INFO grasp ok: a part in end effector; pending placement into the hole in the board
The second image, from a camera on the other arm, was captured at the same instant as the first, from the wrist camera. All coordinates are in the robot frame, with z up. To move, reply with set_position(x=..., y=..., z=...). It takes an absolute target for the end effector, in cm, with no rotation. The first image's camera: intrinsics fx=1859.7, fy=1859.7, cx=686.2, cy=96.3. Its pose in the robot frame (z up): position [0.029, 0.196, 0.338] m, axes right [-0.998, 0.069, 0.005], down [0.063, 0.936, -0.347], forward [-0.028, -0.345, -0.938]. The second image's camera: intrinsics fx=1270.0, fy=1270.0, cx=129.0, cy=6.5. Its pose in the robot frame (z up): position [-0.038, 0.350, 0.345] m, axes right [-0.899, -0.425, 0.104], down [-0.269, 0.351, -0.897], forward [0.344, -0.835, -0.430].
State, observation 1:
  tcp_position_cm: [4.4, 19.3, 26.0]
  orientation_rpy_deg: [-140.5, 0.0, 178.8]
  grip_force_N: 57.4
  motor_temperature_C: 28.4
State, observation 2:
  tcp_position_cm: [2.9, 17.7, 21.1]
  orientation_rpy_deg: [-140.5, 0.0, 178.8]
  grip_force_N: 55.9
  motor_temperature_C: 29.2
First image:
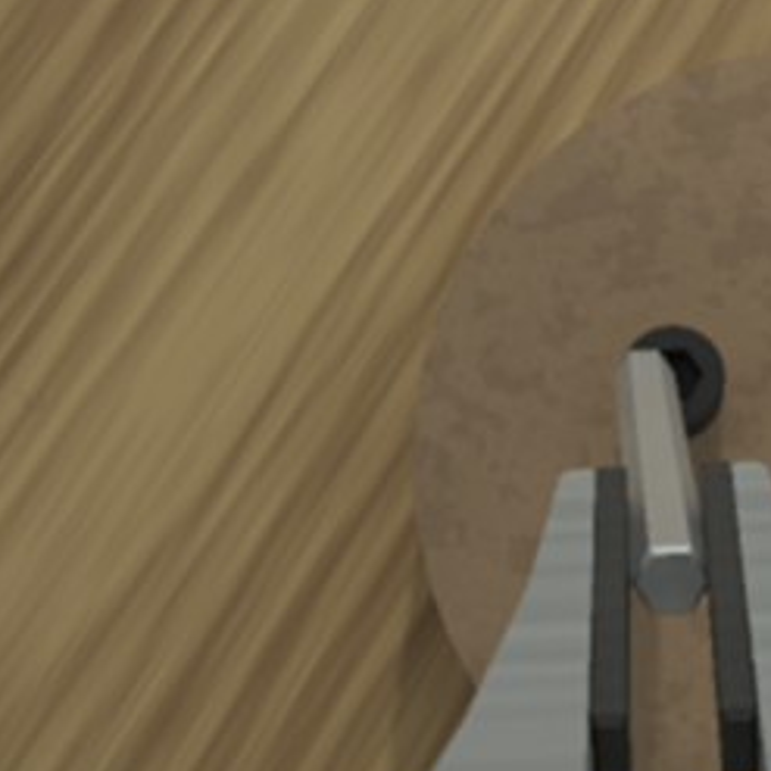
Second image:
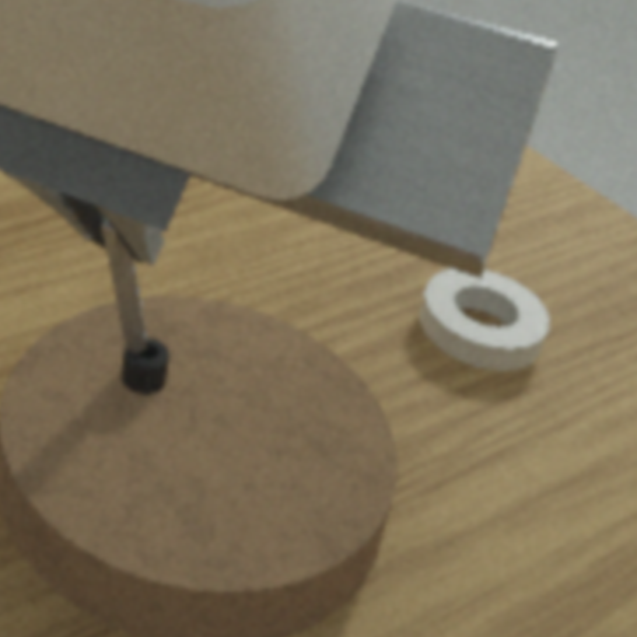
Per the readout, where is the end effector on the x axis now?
2.9 cm
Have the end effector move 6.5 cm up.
set_position(x=2.9, y=17.7, z=27.6)
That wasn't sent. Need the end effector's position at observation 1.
[4.4, 19.3, 26.0]
